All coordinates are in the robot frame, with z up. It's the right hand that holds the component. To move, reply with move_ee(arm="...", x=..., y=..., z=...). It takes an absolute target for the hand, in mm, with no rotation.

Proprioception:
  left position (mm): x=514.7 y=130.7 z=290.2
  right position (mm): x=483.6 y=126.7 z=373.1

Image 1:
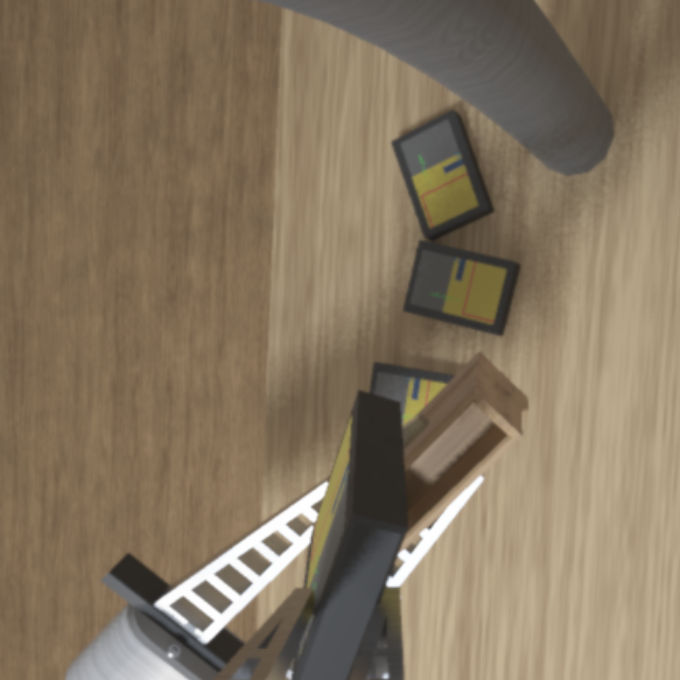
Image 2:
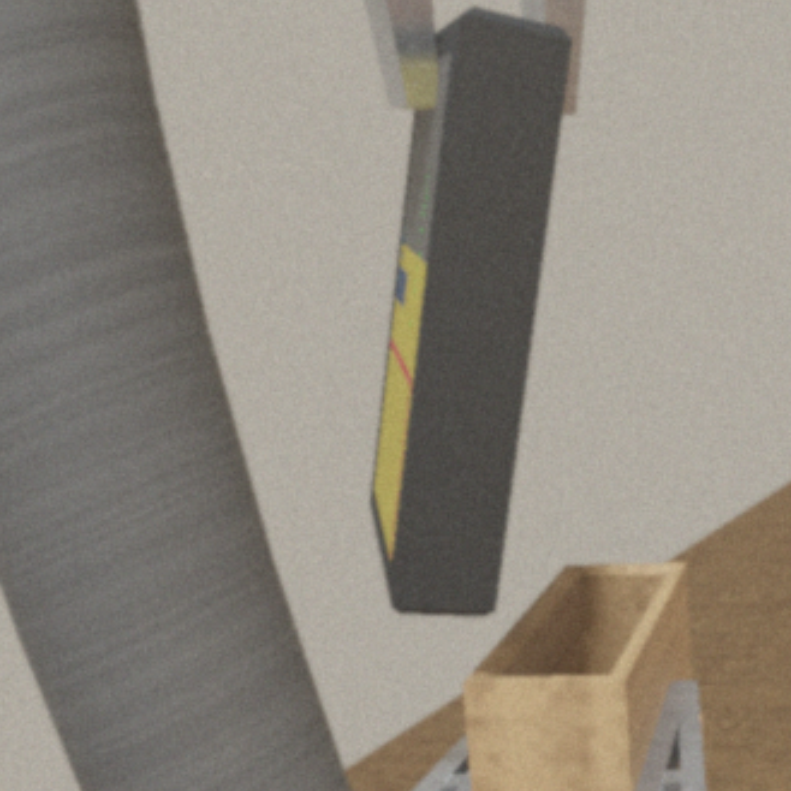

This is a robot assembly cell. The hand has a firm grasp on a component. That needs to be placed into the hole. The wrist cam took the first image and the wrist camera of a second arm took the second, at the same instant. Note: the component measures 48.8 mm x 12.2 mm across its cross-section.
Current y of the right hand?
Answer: 126.7
